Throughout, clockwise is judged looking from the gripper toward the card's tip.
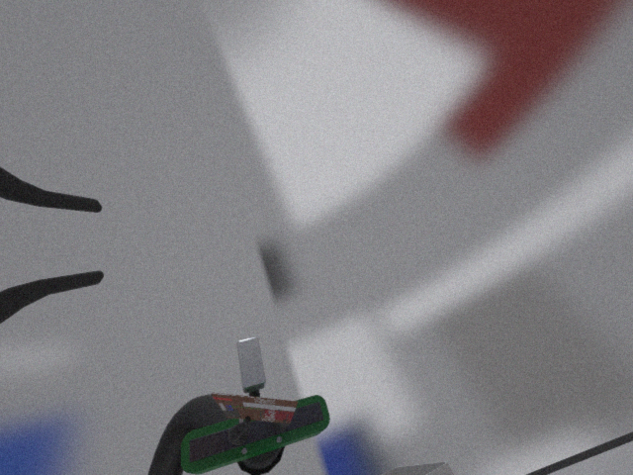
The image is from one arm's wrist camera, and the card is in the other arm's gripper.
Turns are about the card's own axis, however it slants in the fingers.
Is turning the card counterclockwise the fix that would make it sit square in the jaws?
No

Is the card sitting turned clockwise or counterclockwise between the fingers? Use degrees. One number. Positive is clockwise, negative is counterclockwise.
-20
